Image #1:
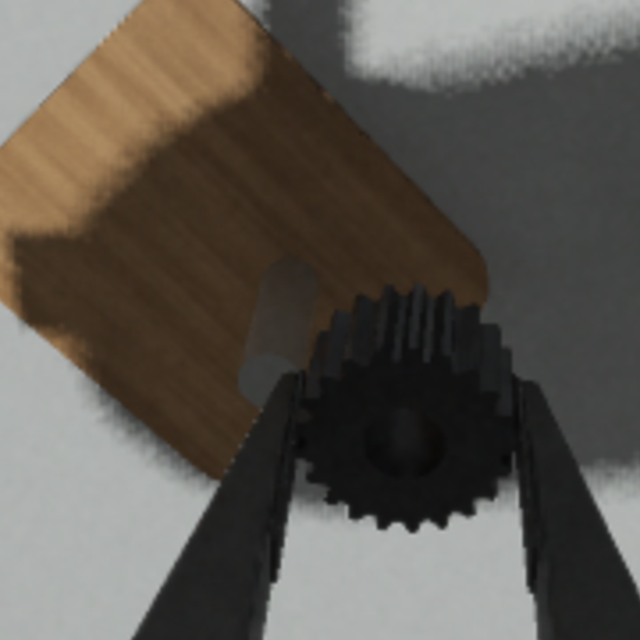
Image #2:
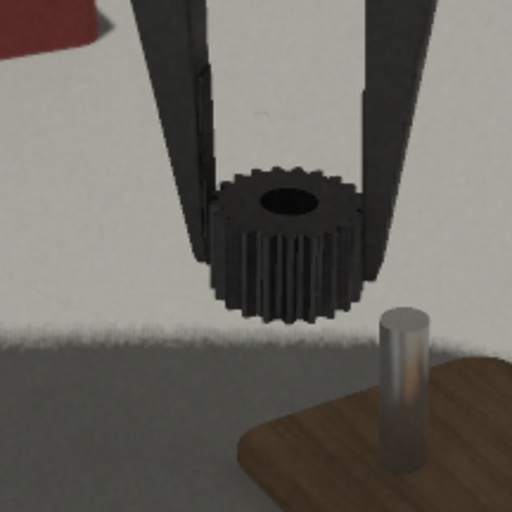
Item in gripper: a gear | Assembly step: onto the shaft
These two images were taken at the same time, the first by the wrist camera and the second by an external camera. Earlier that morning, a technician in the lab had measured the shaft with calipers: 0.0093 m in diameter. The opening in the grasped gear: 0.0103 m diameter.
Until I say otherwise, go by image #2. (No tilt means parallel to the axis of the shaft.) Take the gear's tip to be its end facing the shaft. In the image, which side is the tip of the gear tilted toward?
Left

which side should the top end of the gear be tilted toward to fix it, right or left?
left

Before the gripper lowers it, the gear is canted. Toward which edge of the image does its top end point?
Right

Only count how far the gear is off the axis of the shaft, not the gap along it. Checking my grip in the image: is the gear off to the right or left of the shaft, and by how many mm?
Left, 21.4 mm

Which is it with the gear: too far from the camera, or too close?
Too close to the camera, 2.8 mm.

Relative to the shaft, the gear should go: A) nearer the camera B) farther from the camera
B

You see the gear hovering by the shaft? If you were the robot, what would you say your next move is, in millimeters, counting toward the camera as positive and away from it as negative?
-2.8 mm
